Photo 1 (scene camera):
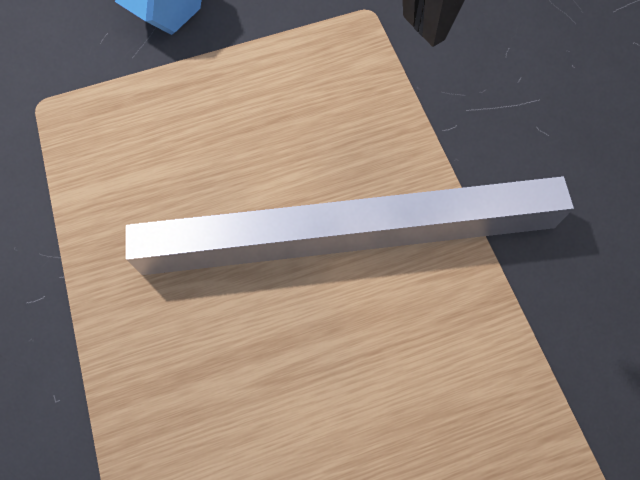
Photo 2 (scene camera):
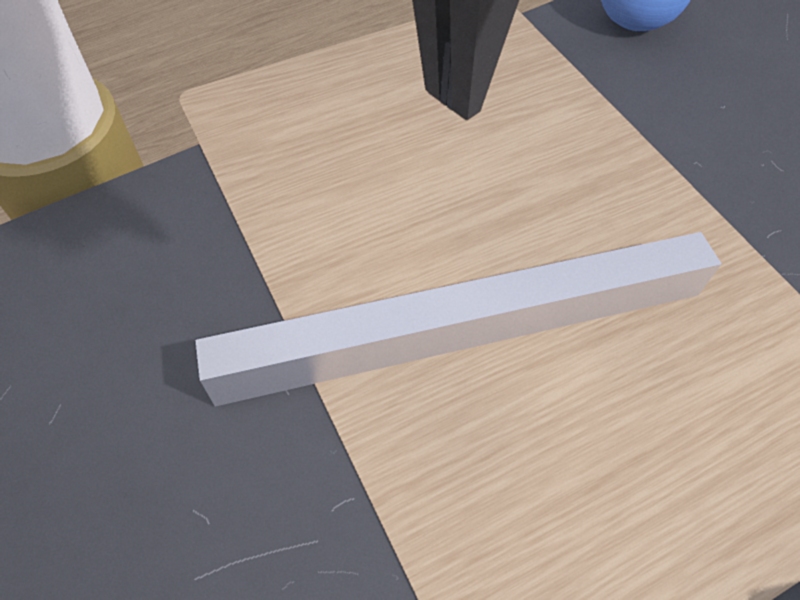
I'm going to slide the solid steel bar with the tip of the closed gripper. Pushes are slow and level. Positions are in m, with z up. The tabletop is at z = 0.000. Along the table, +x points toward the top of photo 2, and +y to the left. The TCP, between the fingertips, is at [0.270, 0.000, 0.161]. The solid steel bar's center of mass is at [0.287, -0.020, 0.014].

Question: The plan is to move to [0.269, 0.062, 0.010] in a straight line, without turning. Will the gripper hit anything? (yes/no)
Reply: yes
